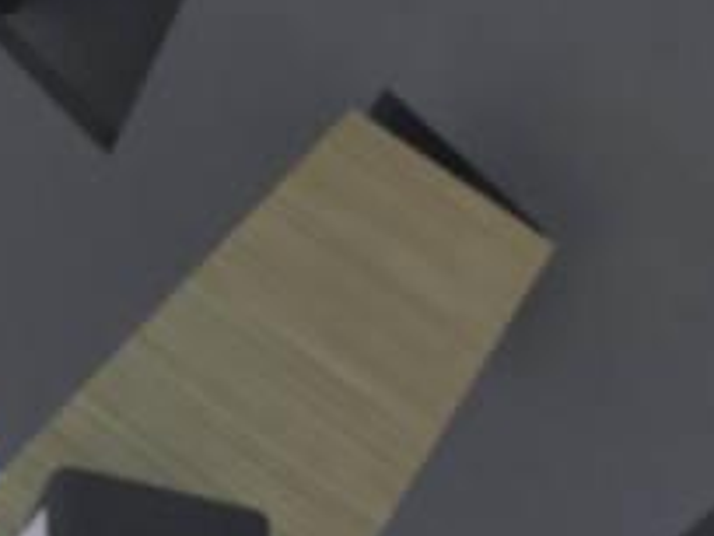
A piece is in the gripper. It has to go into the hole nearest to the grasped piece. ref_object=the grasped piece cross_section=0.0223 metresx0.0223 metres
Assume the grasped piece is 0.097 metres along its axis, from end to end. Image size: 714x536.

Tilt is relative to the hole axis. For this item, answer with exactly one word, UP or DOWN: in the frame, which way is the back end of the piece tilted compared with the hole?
DOWN

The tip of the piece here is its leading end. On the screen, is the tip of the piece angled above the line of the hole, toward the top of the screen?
Yes

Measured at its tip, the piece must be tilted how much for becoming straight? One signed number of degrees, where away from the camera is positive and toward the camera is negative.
-6°

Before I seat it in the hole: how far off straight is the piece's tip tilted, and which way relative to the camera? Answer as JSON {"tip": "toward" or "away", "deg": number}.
{"tip": "away", "deg": 6}

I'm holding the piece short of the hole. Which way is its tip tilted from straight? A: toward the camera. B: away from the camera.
B

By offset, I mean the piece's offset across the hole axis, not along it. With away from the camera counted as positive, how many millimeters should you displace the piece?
5 mm

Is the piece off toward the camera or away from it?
toward
